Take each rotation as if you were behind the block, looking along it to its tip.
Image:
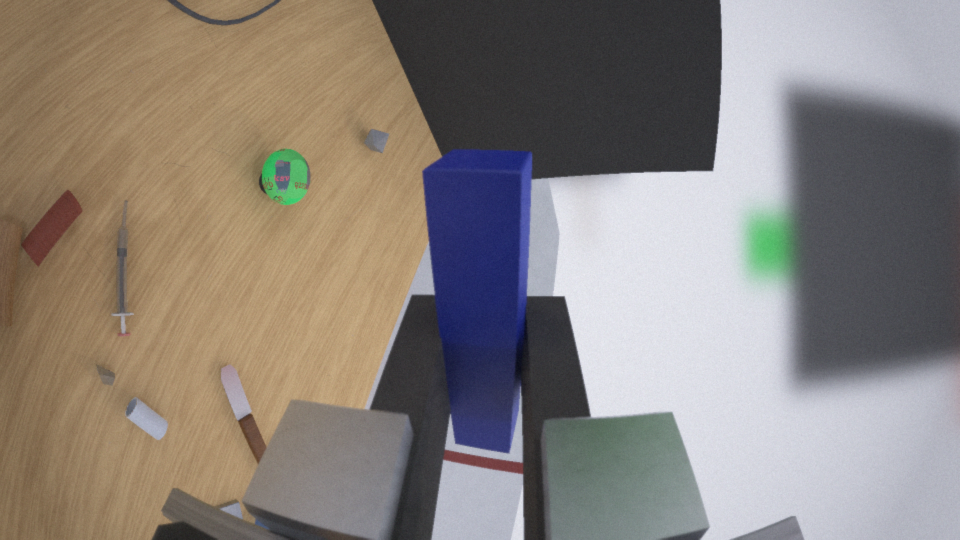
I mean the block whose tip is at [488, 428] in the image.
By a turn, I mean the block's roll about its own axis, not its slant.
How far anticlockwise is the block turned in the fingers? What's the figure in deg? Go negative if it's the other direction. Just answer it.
-10
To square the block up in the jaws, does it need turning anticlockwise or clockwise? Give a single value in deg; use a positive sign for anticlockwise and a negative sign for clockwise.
10
